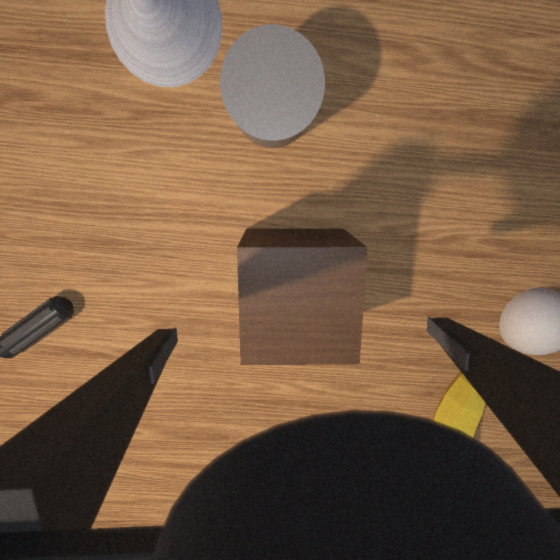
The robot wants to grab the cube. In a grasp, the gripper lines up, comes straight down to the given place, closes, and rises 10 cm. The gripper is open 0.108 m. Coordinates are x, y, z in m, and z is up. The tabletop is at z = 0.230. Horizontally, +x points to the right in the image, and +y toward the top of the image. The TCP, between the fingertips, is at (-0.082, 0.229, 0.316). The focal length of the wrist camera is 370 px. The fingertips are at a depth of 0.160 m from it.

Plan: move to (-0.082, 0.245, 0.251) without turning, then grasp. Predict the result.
It's held firmly, and lifts cleanly.

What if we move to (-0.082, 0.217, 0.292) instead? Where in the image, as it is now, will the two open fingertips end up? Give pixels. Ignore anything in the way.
(191, 336) and (405, 327)

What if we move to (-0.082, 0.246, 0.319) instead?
(172, 298) and (434, 287)

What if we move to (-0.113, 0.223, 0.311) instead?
(111, 342) and (351, 332)

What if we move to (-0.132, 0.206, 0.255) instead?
(121, 326) and (300, 319)

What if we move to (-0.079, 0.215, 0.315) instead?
(186, 360) and (428, 349)

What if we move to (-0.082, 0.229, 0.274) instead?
(196, 301) and (395, 293)

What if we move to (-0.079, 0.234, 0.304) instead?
(190, 312) and (424, 303)

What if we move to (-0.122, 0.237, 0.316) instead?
(80, 316) and (334, 306)
